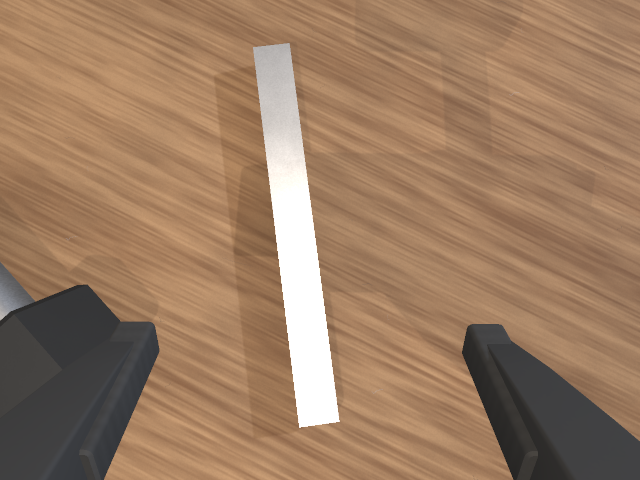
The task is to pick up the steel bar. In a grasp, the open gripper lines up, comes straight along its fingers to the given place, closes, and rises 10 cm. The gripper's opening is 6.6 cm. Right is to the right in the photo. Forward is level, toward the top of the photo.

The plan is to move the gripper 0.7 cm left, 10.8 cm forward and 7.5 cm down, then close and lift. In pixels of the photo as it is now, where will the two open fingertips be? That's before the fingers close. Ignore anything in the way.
(212, 48) and (375, 51)

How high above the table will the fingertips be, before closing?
6.0 cm

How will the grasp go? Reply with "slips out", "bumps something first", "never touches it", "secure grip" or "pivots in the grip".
never touches it

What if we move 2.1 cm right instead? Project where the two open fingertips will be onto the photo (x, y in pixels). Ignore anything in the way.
(253, 336) and (557, 338)

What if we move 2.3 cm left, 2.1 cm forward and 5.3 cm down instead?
(144, 259) and (342, 261)

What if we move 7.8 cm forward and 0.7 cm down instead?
(180, 17) and (442, 22)

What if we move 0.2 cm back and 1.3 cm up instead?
(133, 356) and (487, 358)
